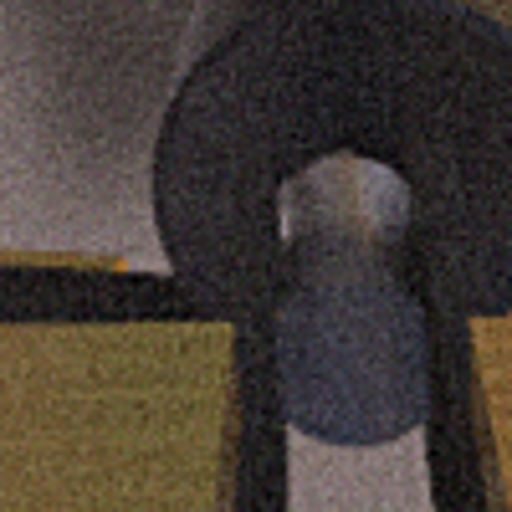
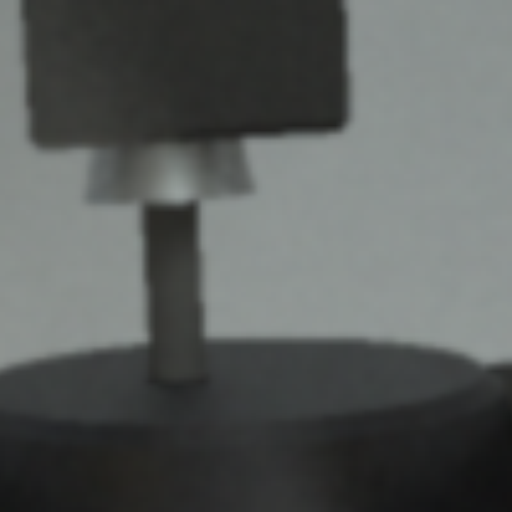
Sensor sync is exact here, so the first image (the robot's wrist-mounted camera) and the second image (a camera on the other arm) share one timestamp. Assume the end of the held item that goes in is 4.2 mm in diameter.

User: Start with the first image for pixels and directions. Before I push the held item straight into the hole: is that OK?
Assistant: Yes. It's lined up and straight, so guide it straight in.

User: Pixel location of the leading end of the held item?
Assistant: [342, 169]

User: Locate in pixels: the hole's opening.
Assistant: [342, 168]

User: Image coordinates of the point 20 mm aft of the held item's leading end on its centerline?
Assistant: [347, 262]

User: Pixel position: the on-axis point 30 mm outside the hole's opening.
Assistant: [351, 317]

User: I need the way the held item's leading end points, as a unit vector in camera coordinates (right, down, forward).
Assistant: [0.12, -0.26, 0.96]

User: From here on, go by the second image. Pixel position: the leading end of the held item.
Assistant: [178, 377]

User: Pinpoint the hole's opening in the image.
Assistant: [177, 379]

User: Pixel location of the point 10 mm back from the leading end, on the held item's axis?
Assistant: [171, 243]

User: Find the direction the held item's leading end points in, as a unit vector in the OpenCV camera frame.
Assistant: [0.06, 1.00, 0.08]

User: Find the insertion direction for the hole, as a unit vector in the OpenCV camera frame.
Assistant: [0.07, 0.99, 0.07]

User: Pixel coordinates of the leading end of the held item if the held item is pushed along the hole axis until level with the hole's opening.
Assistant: [178, 380]

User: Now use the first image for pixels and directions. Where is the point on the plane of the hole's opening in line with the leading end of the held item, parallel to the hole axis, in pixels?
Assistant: [342, 168]
